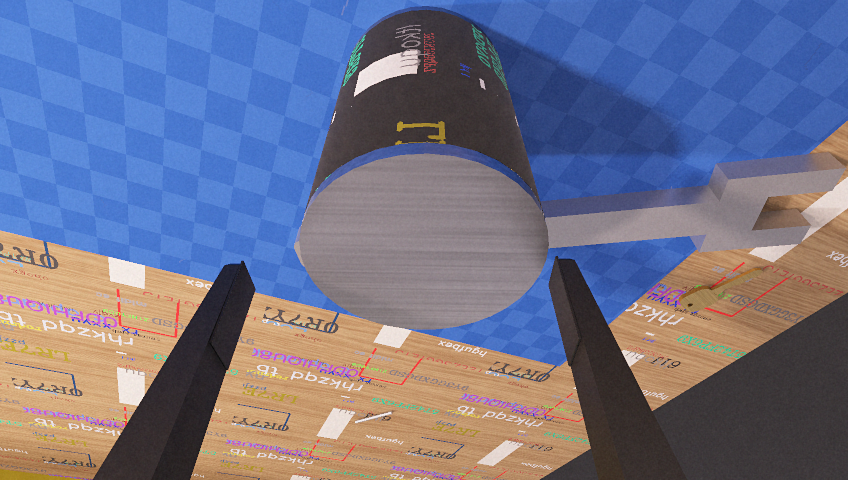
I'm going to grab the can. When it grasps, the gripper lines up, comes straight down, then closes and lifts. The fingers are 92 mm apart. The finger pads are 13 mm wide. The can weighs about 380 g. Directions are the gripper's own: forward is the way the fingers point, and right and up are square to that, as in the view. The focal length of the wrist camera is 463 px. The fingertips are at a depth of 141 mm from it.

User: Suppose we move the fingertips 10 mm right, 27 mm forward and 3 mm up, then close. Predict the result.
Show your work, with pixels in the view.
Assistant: Open fingertips: (297, 210) and (566, 205)
Their height above the table: 85 mm
Way in: clear.
The fingers overlap it by 25 mm from their tips.
Width at the pads: 73 mm
Once gripped, the pads press on it head-on.
Weight: about 380 g
Center of mass: (424, 155), 3 mm horizontally from the middle of where it's gripped
The pads can hold that.
Answer: It's held firmly, and lifts cleanly.

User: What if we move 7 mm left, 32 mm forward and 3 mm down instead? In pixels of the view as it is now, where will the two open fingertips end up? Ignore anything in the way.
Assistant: (256, 215) and (511, 210)

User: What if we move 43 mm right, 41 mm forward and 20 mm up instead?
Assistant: (393, 144) and (667, 139)

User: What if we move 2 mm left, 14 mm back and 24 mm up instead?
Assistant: (198, 253) and (569, 247)

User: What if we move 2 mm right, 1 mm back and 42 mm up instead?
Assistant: (208, 162) and (590, 155)

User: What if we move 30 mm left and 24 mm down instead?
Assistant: (182, 322) and (451, 318)

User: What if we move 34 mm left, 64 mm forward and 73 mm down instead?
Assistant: (258, 276) and (436, 274)

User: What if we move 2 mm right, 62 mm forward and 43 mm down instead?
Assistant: (315, 236) and (513, 233)

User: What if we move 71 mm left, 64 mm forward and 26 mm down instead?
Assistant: (146, 209) and (352, 206)
